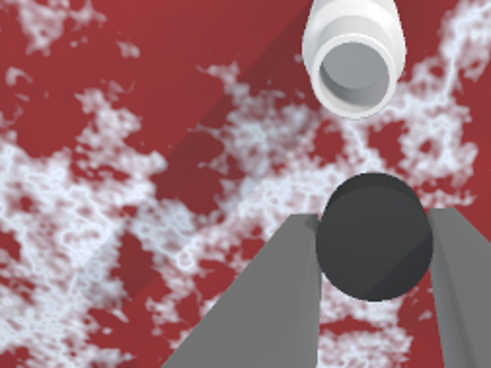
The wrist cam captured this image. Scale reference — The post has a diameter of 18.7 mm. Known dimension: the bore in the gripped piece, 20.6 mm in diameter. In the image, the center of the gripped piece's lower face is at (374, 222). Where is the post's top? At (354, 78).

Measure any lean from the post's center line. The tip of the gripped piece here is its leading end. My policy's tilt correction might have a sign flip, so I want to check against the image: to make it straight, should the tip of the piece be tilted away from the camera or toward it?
The tip should be tilted toward the camera.

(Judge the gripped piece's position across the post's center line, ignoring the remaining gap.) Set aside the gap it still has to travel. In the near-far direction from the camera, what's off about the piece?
It's too far from the camera.

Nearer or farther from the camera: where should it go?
nearer

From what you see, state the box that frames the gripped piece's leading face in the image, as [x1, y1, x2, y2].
[323, 172, 425, 271]

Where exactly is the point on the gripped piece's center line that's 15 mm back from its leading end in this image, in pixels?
(374, 236)

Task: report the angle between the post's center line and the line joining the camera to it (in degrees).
15.9

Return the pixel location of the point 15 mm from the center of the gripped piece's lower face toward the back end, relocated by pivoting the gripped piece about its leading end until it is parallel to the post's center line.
(376, 255)

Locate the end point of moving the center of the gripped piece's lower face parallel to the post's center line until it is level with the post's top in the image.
(373, 207)
